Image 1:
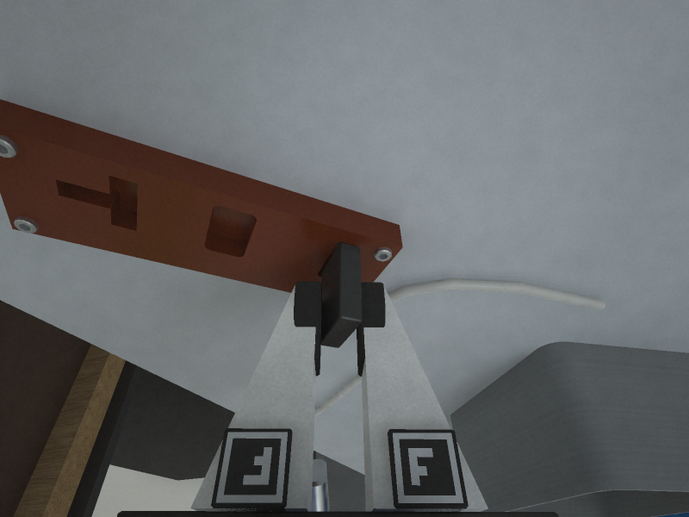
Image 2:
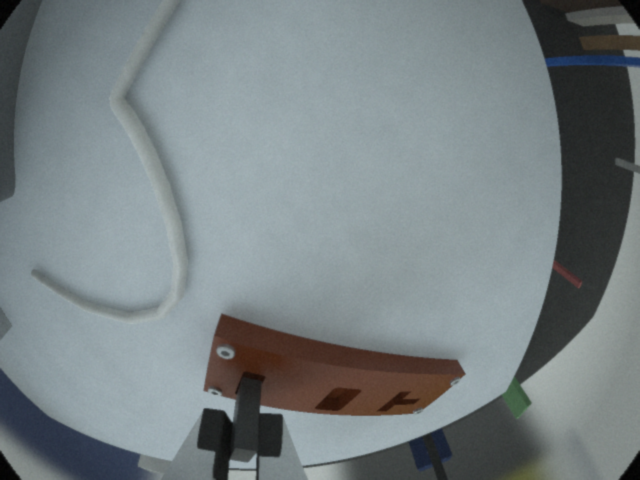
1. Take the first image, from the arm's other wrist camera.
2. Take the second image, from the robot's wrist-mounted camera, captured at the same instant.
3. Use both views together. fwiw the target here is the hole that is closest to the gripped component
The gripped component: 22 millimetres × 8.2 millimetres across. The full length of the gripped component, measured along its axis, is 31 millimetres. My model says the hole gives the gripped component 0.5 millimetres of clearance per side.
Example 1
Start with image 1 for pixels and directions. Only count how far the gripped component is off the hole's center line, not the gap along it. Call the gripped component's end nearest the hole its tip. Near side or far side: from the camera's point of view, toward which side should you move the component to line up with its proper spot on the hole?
Far side
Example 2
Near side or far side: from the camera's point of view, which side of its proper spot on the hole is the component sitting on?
Near side
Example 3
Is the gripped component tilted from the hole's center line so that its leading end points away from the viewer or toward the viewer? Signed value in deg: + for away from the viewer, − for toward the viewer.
-1.7
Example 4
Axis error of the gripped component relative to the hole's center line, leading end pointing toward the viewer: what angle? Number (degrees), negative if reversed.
+1.7
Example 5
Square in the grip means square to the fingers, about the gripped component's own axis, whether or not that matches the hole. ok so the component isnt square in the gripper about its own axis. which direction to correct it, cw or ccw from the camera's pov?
ccw
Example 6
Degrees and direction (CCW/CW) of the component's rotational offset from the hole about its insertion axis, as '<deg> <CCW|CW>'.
2.5 CCW
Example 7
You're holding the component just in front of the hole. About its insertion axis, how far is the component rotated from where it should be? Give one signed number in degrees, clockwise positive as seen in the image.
-2.5°
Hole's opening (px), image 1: (337, 262)
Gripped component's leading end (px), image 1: (340, 260)
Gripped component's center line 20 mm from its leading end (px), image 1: (339, 305)
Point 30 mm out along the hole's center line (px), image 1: (337, 330)
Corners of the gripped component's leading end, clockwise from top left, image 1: (341, 242), (359, 246), (339, 277), (322, 273)
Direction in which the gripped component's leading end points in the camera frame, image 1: [0.01, -0.79, 0.62]
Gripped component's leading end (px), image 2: (248, 390)
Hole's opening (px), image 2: (249, 386)
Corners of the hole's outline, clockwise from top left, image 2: (243, 370), (266, 376), (253, 398), (234, 394)
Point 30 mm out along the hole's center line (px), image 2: (243, 450)
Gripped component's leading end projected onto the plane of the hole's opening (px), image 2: (248, 388)
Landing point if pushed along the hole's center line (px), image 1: (340, 258)
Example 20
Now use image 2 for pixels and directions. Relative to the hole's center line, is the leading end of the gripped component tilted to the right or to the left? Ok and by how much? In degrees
Left, 0.2 degrees
